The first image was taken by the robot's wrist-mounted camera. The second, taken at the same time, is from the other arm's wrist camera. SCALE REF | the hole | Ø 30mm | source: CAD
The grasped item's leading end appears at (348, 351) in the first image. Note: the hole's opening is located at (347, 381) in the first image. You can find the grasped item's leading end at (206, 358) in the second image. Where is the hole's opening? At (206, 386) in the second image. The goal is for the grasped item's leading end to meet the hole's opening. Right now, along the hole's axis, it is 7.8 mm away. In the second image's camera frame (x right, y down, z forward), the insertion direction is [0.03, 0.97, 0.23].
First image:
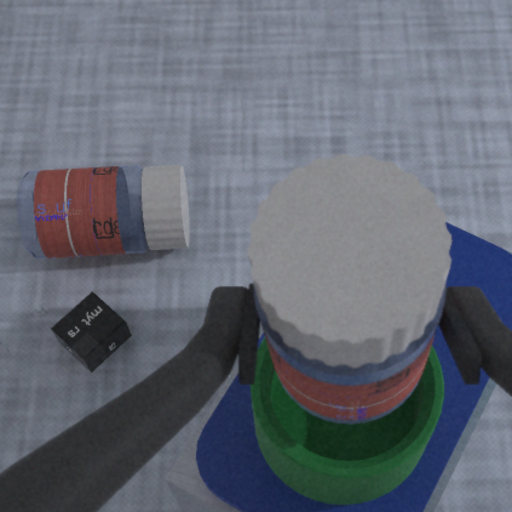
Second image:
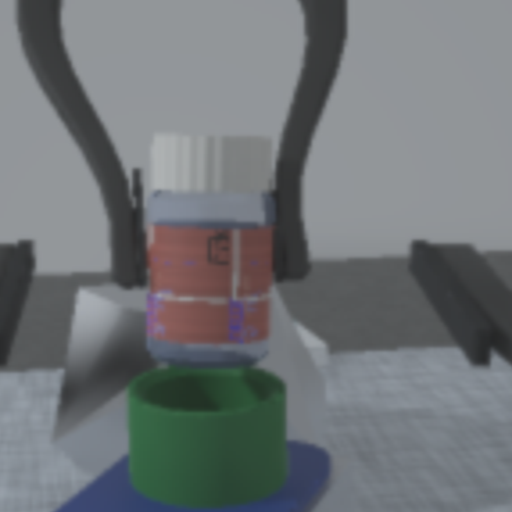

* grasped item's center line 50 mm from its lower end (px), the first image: (349, 246)
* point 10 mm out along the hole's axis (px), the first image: (350, 362)
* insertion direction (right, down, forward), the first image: [0.00, 0.43, 0.90]
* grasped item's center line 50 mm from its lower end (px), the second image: (212, 139)
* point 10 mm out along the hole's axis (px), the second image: (205, 345)
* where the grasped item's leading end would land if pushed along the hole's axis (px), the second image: (207, 390)
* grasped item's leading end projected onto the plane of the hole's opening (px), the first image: (346, 366)
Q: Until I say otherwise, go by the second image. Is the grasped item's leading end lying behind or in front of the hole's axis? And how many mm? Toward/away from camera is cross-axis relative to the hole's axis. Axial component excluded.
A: in front, 3.2 mm
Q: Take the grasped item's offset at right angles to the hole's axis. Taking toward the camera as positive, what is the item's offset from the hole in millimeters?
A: 3.2 mm
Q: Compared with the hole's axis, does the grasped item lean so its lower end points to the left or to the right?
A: left
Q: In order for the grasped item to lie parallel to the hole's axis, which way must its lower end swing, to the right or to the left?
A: right
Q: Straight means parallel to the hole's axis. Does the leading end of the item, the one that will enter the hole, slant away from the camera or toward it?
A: toward
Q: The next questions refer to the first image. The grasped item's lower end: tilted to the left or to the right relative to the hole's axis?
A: right
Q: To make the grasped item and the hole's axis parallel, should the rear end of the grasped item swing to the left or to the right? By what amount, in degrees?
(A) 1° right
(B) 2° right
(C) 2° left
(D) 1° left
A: B
